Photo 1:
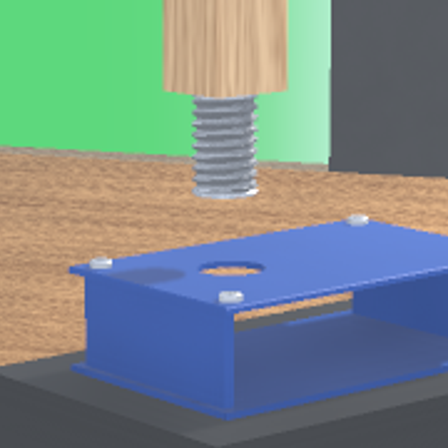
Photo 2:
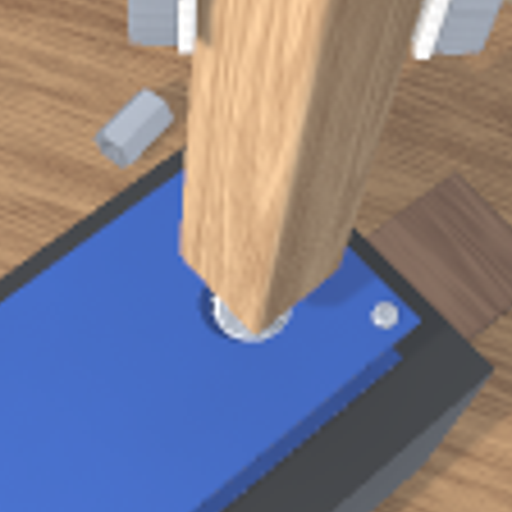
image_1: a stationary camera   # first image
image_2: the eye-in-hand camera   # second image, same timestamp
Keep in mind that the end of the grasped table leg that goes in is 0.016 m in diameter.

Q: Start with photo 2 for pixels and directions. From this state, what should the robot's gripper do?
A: Move the grasped table leg 0.27 cm to the left and 0.62 cm further from the camera. Then push it straight in.
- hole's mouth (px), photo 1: (231, 267)
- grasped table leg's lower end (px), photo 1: (224, 194)
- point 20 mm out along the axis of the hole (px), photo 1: (231, 182)
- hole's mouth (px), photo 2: (237, 304)
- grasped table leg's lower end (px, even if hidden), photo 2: (250, 304)
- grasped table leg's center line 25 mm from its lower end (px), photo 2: (260, 255)
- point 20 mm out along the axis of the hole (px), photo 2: (243, 266)
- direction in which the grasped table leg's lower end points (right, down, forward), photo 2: [0.02, 0.45, 0.89]
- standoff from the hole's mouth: 1.62 cm
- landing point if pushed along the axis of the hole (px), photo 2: (245, 333)
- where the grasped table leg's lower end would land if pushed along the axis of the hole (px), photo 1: (224, 262)
